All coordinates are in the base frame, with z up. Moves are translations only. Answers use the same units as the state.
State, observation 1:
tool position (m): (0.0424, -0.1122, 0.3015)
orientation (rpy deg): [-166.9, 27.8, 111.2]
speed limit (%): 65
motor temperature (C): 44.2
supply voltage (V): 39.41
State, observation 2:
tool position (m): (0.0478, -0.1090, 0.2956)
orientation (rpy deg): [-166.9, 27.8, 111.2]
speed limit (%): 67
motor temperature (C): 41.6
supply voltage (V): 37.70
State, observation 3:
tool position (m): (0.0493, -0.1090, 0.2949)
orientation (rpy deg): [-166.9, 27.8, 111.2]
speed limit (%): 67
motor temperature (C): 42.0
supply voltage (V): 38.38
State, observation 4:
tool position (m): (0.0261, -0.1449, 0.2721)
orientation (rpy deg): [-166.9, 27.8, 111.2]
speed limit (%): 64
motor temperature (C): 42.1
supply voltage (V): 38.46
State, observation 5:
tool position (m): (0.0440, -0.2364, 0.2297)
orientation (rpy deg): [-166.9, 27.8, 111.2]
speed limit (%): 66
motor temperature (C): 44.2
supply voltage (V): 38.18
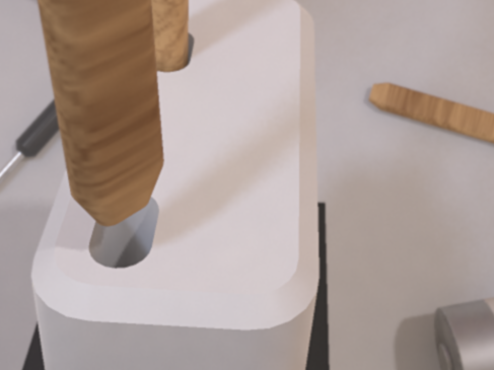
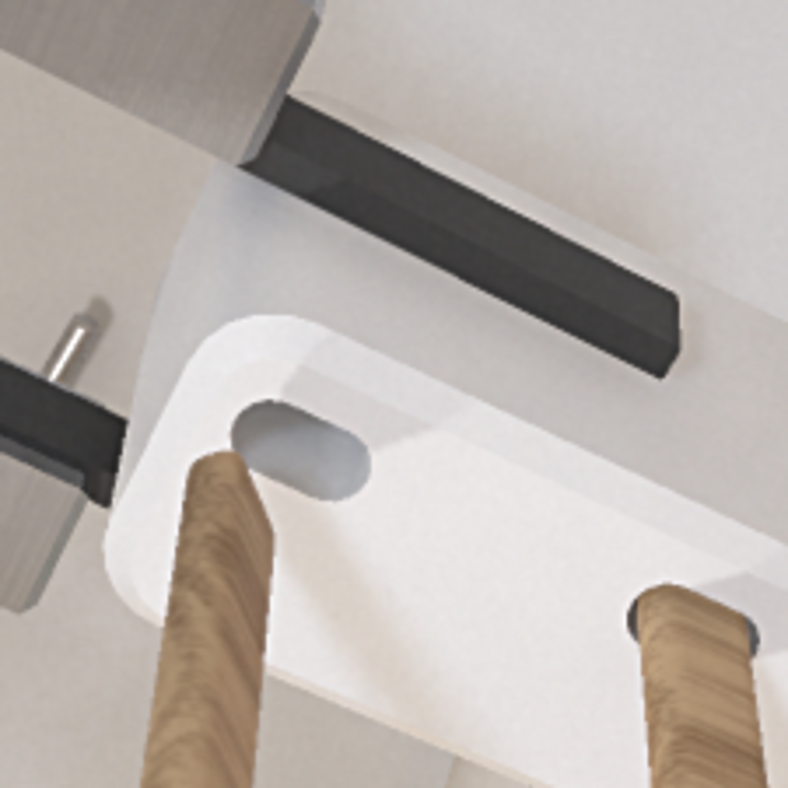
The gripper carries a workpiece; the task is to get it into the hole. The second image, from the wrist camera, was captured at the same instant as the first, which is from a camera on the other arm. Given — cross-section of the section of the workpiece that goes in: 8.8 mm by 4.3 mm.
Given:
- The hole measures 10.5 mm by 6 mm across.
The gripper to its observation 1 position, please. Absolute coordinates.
(0.0424, -0.1122, 0.3015)
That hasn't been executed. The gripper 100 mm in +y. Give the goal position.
(0.0440, -0.1364, 0.2297)
